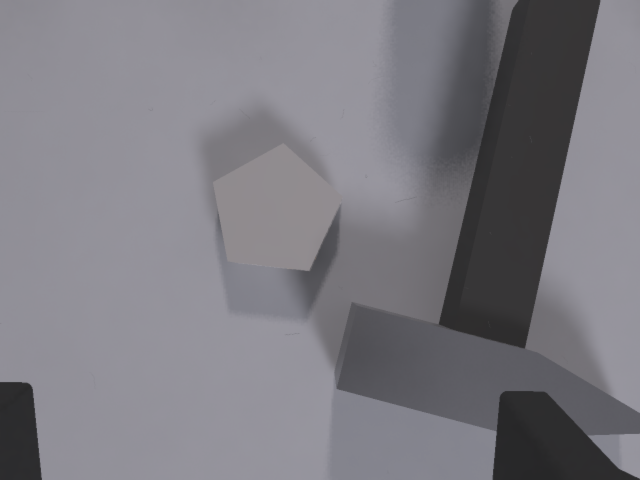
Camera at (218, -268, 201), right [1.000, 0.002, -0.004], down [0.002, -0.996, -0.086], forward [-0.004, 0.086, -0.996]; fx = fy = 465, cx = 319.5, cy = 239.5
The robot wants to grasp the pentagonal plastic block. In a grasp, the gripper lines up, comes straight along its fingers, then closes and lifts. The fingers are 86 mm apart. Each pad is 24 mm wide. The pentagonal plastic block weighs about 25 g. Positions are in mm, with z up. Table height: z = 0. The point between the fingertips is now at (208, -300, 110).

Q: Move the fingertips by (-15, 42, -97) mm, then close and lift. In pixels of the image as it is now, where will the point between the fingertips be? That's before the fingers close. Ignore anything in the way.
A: (258, 255)

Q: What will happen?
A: It slips out of the fingers as they lift.

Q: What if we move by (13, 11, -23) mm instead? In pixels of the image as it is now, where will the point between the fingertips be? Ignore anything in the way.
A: (331, 368)

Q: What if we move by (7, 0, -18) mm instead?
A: (305, 422)
